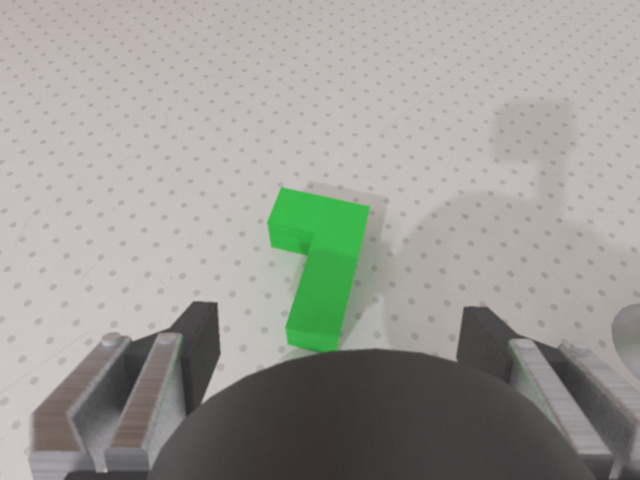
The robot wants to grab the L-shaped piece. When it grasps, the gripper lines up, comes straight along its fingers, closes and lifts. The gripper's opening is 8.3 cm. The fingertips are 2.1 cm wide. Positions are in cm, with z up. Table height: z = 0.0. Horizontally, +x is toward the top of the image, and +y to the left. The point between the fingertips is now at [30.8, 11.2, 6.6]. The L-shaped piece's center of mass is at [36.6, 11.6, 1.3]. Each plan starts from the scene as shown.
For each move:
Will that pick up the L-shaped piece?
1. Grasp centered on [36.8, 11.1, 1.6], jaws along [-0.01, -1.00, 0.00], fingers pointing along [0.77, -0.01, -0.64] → Yes.
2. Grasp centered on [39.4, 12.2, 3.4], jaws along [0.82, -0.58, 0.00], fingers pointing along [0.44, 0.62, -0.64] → No.
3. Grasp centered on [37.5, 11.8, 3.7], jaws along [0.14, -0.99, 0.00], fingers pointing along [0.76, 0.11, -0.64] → No.
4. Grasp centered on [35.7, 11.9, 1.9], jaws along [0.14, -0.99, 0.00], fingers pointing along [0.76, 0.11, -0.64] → Yes.
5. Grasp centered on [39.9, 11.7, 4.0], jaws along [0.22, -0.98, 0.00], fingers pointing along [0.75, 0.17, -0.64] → No.
